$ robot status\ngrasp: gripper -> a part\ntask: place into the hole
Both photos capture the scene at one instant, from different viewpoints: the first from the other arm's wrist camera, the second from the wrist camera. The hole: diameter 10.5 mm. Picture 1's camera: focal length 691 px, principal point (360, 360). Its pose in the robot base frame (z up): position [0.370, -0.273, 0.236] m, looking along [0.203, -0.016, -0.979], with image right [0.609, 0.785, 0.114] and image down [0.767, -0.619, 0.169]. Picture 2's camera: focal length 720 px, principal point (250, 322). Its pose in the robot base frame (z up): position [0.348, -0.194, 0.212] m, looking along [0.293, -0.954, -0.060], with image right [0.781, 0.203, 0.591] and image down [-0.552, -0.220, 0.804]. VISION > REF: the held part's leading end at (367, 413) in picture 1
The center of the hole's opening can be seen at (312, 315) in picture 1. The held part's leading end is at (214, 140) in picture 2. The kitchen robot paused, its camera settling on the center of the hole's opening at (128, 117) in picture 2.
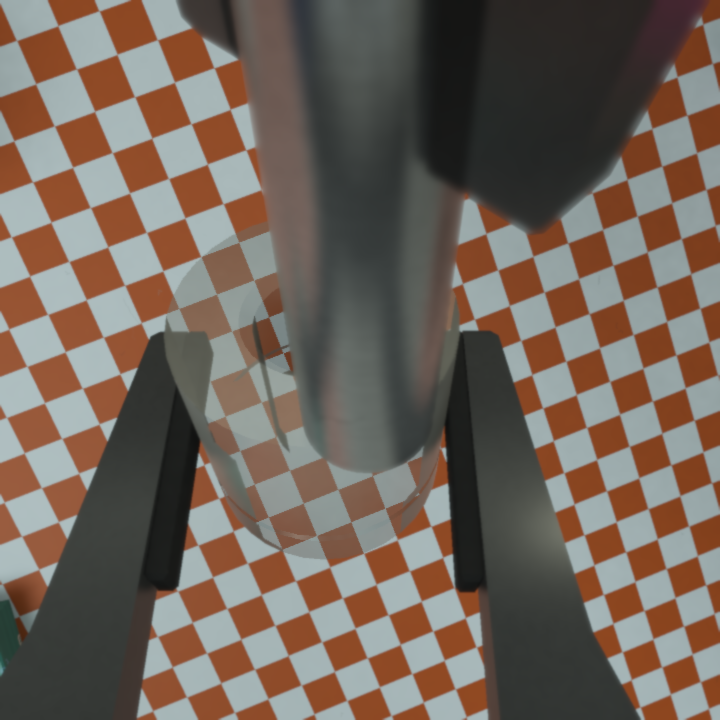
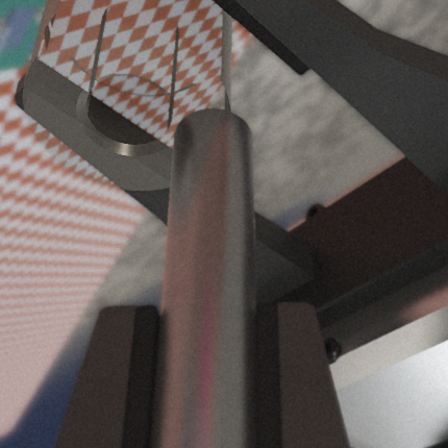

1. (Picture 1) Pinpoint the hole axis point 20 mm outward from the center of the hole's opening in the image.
(288, 113)

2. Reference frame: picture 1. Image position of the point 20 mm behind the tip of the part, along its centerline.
(364, 222)

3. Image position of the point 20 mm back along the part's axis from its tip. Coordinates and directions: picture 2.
(210, 264)

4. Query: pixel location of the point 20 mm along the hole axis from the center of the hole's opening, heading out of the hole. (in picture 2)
(112, 242)

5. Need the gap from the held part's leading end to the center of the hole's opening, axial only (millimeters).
0.1 mm

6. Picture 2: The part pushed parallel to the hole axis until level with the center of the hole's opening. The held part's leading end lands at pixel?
(214, 139)

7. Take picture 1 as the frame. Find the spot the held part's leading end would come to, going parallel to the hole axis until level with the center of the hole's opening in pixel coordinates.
(367, 414)

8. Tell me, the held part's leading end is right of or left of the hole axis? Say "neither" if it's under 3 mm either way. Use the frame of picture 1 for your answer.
right

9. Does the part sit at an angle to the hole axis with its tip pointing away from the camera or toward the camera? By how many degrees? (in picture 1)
0°

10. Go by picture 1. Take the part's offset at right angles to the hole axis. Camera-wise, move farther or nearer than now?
Farther

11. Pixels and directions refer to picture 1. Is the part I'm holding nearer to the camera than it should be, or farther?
It's nearer than it should be.
